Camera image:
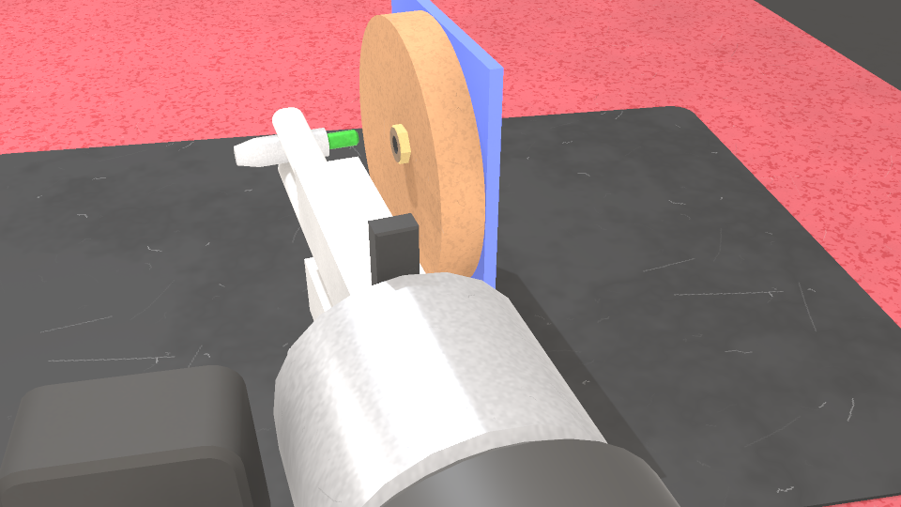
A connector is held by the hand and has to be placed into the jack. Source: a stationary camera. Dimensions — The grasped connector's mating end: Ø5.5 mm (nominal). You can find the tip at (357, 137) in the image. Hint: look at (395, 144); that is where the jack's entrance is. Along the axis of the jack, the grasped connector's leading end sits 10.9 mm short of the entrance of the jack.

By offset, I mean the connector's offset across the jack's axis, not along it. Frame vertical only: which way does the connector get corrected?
Toward the bottom
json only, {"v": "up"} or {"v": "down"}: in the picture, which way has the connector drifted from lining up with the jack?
{"v": "up"}
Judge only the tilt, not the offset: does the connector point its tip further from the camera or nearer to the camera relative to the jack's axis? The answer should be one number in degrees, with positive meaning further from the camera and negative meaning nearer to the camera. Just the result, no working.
0
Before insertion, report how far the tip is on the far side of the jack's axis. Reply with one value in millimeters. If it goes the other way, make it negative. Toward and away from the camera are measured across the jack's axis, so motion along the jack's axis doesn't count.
7
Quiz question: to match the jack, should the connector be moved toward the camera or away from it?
Toward it
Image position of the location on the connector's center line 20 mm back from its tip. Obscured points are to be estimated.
(299, 145)
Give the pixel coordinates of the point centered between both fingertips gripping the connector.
(290, 142)
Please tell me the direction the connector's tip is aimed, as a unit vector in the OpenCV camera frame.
[0.94, -0.19, 0.29]
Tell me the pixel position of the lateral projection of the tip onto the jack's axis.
(364, 149)
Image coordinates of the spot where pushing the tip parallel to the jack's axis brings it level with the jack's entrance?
(387, 132)
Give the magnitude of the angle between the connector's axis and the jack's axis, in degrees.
0
